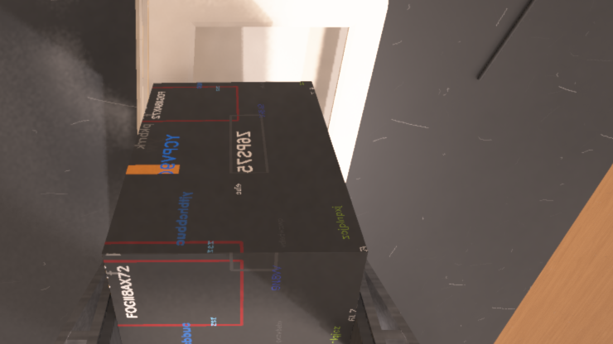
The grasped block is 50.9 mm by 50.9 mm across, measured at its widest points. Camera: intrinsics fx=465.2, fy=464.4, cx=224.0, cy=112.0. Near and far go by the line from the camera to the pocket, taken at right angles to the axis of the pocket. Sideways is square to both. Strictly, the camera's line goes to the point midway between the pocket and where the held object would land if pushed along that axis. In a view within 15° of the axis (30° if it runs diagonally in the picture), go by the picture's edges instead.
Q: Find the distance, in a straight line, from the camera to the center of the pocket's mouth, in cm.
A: 17.5 cm

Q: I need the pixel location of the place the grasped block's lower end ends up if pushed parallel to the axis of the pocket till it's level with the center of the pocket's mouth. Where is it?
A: (223, 126)

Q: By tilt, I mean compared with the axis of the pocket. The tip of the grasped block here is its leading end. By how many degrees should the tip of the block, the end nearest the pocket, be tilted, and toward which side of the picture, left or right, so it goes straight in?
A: 14° to the left

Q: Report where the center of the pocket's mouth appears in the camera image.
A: (267, 100)

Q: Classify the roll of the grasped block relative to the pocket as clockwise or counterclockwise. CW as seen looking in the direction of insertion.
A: counterclockwise

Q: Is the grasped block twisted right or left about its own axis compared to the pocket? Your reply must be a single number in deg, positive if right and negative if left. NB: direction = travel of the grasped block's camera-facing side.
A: -6

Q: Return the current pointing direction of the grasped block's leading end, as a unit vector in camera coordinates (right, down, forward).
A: [0.01, -0.52, 0.86]

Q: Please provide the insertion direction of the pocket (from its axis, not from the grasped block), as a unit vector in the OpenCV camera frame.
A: [-0.23, -0.47, 0.85]

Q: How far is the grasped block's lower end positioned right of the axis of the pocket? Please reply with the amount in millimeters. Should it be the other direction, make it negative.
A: -18.9

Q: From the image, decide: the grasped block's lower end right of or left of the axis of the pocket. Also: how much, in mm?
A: 18.9 mm left

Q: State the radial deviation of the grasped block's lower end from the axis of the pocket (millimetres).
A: 18.9
